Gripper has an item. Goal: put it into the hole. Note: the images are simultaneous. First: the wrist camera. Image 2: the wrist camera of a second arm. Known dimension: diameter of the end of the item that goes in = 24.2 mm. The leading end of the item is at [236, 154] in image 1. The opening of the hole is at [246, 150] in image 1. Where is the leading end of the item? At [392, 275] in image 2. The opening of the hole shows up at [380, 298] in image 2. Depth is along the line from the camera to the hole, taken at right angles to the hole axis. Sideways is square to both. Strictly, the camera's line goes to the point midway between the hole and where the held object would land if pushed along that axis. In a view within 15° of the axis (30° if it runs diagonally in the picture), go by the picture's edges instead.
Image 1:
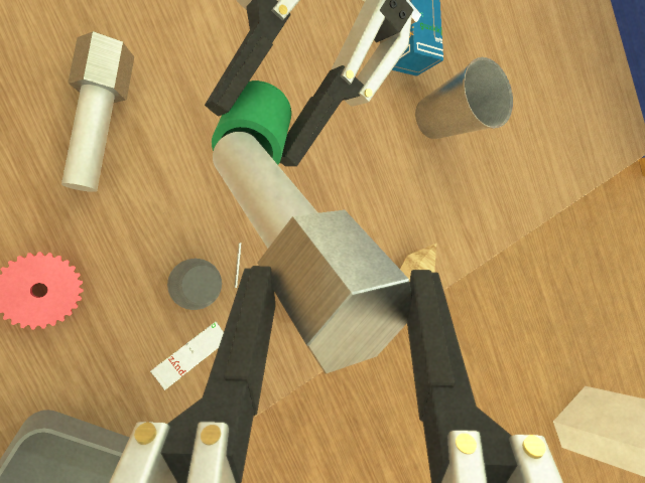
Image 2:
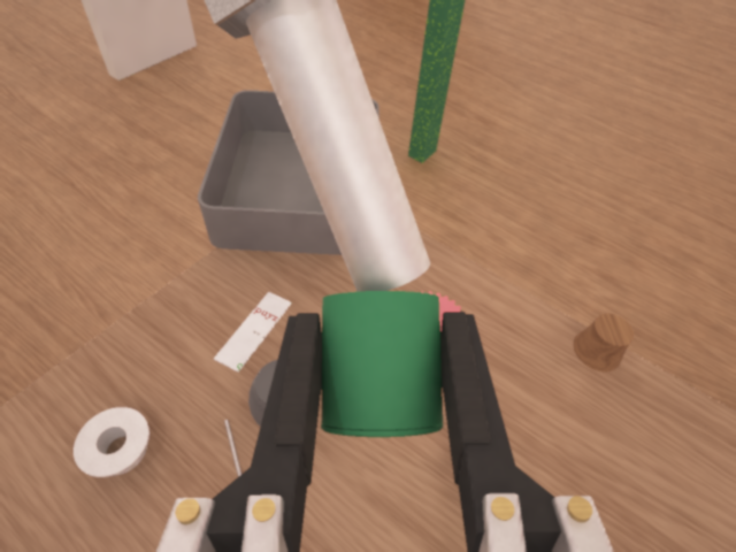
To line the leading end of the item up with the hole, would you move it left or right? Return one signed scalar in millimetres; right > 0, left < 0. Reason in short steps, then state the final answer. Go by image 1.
Tip at [236, 154], hole at [246, 150]
Gap along the axis ≈ 7.3 mm
Pushed straight in, it lands at [240, 145]
Its miss has a component of 7.5 px left
Scale that way ≈ 2.05 px/mm
Offset = 7.5 / 2.05 = 3.7 mm
=> 3.7

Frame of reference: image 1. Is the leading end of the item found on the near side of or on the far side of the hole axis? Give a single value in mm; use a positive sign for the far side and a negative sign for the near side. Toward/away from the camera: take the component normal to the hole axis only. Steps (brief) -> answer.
Image 1: tip at [236, 154], hole at [246, 150]
Image 2: tip at [392, 275], hole at [380, 298]
Let g be the gap along the axis, d the offset away from image 1's camera, and s the offset to the right in image 1
s ≈ -3.7 mm
In image 1 it looks 3.8 mm out along the axis: 0.63 g + 0.78 d + 0.01 s = 3.8
In image 2 it looks 7.2 mm out along the axis: 0.99 g - 0.11 d + 0.04 s = 7.2
Solving: g = 7.3 mm, d = -1.0 mm
=> -1.0

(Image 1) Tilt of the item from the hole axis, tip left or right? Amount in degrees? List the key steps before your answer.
Tip at [236, 154]
50 mm back along its center line: [277, 210]
If it were straight, that would be at [209, 228]
The difference has a component of 57.5 px right
At about 2.46 px/mm, that's 57.5 / 2.46 = 23.4 mm
Its back end leans asin(23.4 / 50) = 28° that way, so its tip points left
=> left, 28 deg

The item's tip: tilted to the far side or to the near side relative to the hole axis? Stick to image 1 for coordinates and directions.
far side

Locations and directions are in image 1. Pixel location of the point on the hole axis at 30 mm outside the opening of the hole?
[232, 189]

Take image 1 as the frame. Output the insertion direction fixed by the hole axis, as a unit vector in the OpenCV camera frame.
[0.08, -0.74, 0.67]

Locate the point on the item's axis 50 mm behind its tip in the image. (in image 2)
[331, 115]

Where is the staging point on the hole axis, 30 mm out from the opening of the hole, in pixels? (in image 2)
[379, 204]

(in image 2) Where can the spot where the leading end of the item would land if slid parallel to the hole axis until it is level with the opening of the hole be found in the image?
[393, 298]

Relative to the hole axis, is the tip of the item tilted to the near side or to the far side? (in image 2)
far side

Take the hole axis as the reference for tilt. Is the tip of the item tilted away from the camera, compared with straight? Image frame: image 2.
Yes
